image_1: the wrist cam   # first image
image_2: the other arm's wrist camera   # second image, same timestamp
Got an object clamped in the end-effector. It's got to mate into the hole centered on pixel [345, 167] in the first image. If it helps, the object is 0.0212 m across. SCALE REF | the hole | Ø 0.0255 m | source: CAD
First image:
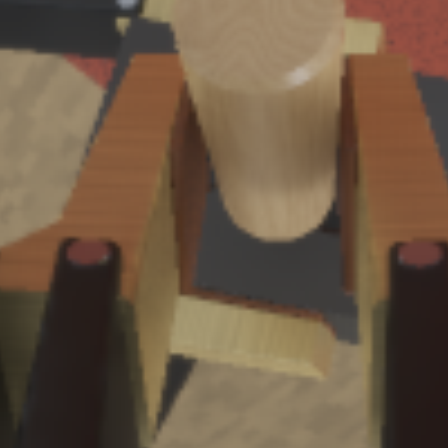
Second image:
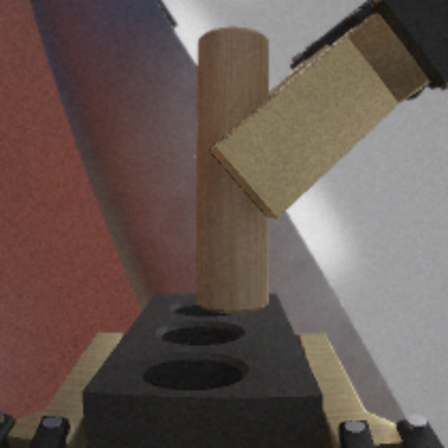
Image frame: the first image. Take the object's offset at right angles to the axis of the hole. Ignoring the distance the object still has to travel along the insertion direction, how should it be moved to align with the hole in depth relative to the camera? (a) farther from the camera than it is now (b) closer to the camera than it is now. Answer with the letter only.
a
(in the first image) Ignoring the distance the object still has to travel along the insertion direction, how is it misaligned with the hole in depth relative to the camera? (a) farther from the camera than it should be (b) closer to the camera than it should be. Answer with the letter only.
b
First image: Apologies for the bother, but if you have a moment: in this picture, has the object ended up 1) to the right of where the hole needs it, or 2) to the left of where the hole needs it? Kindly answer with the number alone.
2
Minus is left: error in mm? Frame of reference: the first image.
-13 mm
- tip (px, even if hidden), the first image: (278, 189)
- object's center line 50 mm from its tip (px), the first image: (267, 97)
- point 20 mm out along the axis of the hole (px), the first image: (347, 136)
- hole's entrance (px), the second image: (200, 332)
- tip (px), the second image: (232, 306)
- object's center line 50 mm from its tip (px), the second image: (233, 136)
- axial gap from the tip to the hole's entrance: 11 mm
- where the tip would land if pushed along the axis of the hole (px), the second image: (232, 342)
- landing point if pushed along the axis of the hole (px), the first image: (279, 204)
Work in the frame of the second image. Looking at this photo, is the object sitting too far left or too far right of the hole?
It's sitting too far right.
